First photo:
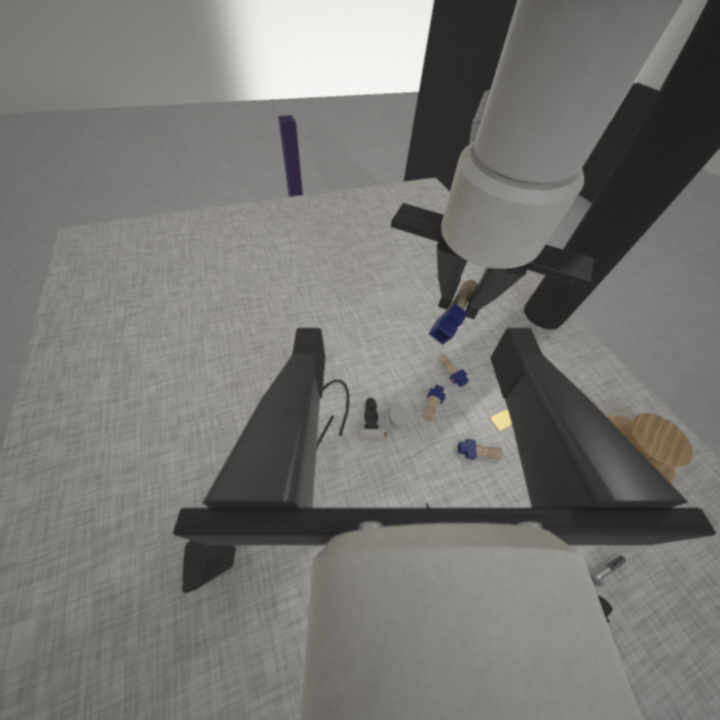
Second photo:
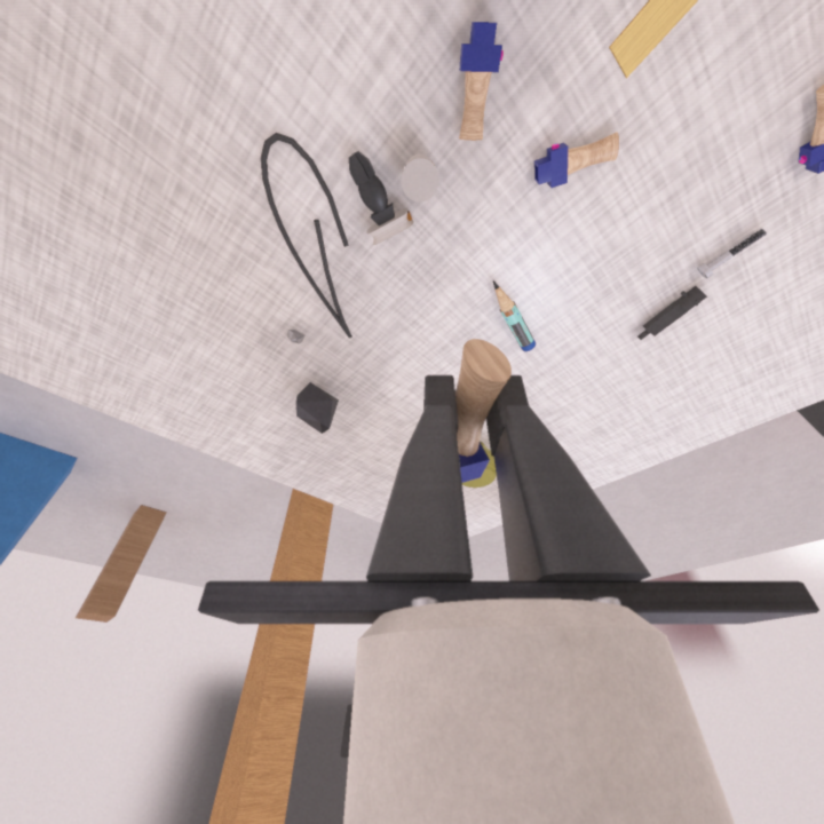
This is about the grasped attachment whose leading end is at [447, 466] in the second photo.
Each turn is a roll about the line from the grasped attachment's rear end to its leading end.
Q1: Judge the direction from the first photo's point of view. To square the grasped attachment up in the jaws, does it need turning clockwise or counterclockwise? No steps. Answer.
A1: counterclockwise

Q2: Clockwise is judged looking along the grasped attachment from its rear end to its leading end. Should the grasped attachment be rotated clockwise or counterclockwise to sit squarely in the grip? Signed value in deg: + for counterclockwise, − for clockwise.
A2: -20

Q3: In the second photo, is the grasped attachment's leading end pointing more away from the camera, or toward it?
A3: away

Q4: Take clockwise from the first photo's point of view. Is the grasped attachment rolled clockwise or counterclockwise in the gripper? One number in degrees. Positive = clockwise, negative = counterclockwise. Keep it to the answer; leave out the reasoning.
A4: +20

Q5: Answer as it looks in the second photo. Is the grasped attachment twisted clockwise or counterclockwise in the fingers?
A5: counterclockwise
